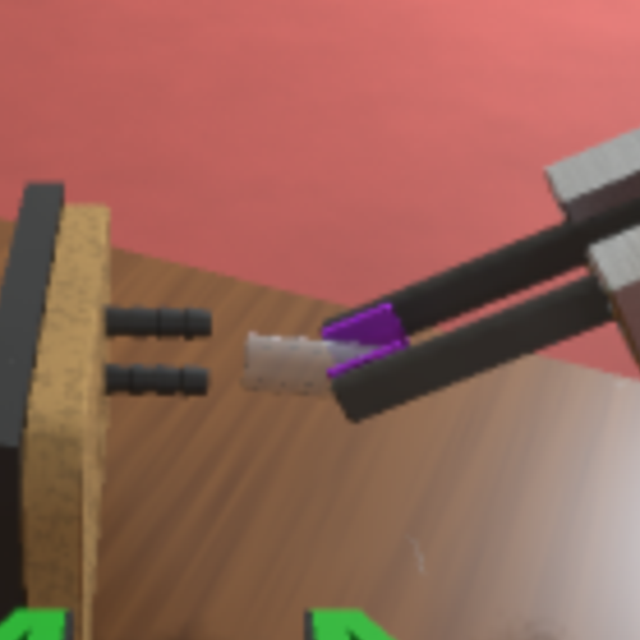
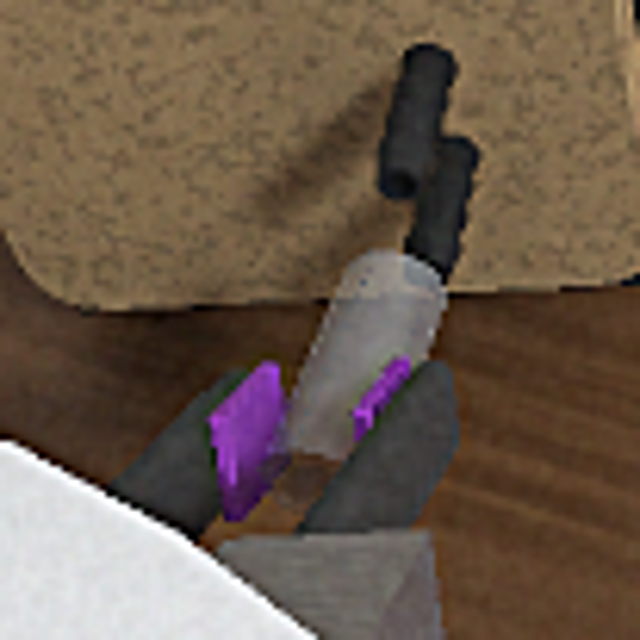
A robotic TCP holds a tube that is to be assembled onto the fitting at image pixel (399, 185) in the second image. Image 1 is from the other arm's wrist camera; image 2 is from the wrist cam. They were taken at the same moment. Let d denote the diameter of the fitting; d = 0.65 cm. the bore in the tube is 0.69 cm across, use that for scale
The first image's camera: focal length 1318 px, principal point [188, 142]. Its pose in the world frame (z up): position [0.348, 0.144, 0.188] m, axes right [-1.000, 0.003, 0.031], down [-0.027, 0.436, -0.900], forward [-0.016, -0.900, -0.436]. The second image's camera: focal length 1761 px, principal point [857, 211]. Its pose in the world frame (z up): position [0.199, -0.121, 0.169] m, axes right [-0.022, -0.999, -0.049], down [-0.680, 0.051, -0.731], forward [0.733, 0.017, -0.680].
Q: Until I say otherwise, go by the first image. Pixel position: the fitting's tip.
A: [210, 324]
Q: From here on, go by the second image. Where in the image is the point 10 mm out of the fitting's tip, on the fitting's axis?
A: [383, 250]
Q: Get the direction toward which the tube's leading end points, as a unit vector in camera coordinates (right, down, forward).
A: [0.10, -0.68, 0.73]
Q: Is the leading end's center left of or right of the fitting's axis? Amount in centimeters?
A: right, 0.2 cm
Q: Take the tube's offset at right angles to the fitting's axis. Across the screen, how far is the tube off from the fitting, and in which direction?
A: 2 mm to the right
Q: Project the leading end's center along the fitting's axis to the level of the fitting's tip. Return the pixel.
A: [408, 239]
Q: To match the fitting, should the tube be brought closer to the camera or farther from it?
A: Closer
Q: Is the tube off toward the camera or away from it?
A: away
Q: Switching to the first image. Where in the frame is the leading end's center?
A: [244, 362]
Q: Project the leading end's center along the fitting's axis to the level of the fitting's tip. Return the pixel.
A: [209, 361]
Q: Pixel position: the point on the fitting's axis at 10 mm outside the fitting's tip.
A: [262, 325]
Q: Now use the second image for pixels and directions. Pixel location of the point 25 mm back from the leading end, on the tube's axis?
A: [322, 470]
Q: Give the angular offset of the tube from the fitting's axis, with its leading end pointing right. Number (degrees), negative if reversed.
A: 6
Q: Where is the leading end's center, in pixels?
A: [397, 285]
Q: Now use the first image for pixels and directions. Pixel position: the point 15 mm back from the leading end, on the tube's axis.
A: [322, 369]
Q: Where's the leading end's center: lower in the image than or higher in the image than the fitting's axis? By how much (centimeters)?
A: lower, 0.7 cm
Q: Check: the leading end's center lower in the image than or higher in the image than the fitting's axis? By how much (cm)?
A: lower, 0.7 cm
